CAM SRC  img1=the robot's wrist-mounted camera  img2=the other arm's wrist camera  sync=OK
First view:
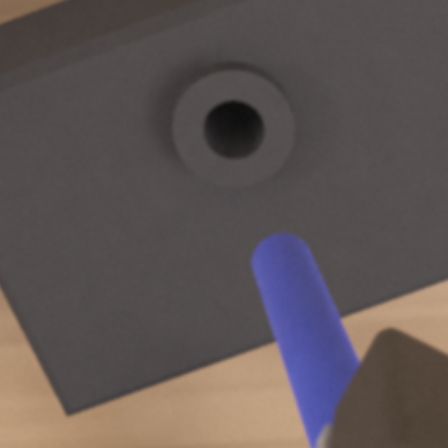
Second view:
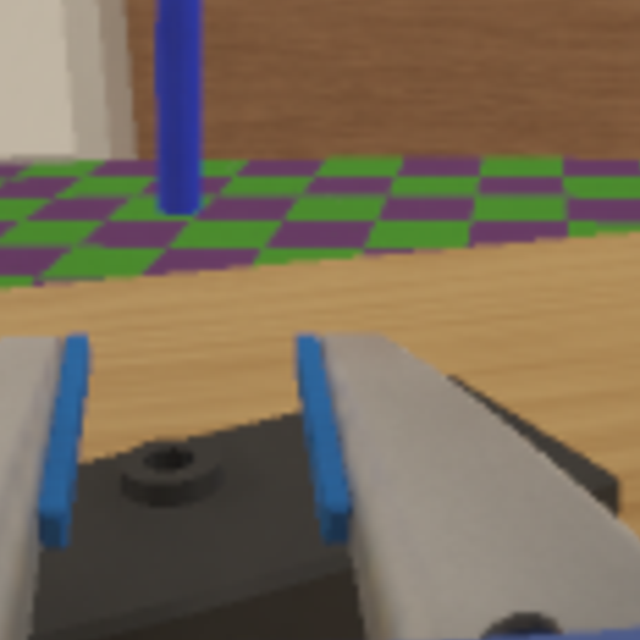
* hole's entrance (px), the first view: (234,130)
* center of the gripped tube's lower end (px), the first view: (282,262)
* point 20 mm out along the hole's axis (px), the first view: (236,188)
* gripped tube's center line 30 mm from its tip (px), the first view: (320,362)
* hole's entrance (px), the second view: (169,459)
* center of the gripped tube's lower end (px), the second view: (179,211)
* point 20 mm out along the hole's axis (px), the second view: (157,329)
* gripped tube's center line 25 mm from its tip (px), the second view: (178,22)
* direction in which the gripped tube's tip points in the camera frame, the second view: [-0.01, 0.98, 0.18]
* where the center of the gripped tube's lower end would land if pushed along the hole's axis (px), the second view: (199,462)
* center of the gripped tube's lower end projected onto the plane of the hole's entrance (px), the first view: (269,142)

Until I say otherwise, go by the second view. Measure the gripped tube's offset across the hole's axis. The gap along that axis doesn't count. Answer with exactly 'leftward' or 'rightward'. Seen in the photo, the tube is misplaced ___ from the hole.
rightward

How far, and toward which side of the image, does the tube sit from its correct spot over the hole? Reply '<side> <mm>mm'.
right 4.3mm

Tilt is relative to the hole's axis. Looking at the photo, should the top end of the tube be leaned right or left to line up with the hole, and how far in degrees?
Left, 4°

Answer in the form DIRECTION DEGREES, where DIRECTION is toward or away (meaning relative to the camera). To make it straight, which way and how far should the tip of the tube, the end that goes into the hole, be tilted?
away 7

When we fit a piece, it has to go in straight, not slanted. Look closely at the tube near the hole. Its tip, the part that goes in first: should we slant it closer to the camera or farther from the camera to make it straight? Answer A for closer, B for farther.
B

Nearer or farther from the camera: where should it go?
farther

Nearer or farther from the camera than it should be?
nearer
